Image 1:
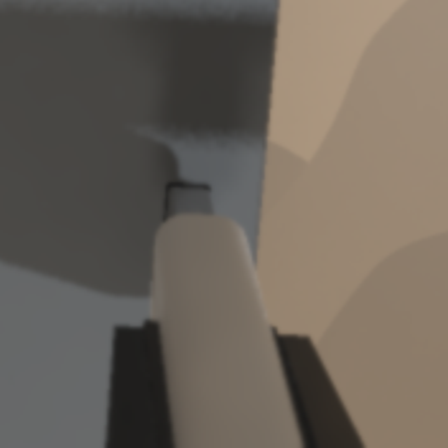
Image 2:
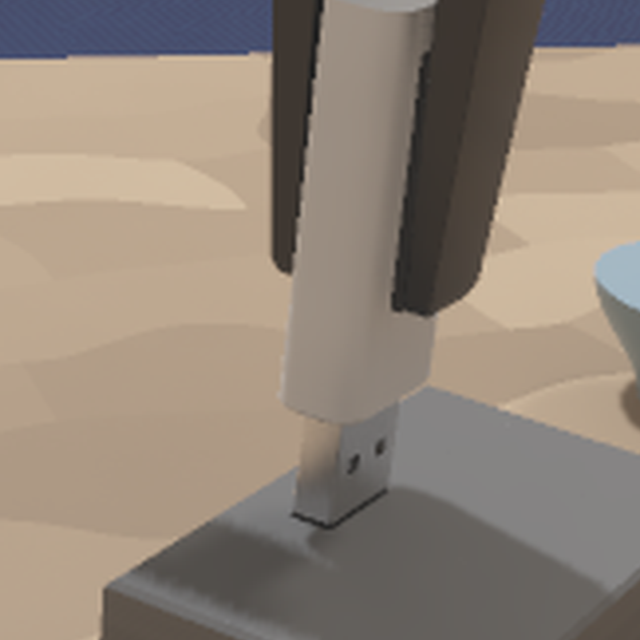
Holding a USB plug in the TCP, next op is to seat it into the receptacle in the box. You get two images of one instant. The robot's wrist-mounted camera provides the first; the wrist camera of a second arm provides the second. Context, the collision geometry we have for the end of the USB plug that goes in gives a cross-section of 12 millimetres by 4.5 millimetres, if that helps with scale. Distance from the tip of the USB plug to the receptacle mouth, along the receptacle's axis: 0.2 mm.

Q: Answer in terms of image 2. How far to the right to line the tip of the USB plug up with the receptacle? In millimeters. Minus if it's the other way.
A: 0

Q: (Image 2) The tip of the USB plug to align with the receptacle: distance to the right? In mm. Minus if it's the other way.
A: 0

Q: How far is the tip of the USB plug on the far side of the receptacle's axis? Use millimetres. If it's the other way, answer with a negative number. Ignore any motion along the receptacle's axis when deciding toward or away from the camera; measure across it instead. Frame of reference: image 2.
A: 0
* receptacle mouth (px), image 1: (184,235)
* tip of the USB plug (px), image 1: (185,237)
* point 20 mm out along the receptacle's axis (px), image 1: (204,339)
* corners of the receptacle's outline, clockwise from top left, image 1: (166,181), (211,184), (202,287), (158,285)
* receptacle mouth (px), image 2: (340,502)
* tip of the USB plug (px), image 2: (341,499)
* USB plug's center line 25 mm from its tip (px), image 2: (370,268)
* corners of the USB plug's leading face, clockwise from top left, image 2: (291,512), (351,473), (389,487), (330,527)
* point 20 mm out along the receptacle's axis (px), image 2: (362,318)
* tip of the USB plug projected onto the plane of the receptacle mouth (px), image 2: (341,501)
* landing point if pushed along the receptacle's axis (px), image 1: (185,236)
